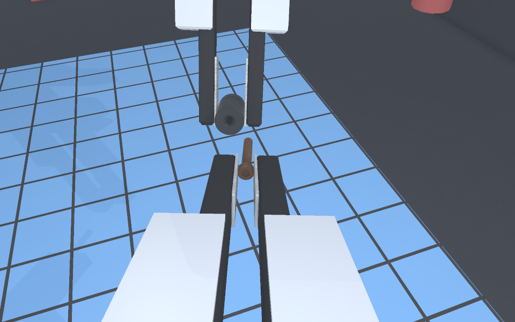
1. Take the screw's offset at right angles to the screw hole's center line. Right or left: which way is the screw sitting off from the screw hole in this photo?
right

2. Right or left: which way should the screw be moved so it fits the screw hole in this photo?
left

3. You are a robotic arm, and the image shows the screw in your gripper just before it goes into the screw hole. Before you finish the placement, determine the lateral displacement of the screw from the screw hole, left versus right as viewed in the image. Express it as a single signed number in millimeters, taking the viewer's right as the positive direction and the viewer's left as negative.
+10.1 mm

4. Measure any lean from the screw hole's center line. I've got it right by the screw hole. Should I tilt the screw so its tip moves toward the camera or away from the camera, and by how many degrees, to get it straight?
Tip away from the camera, 3.3°
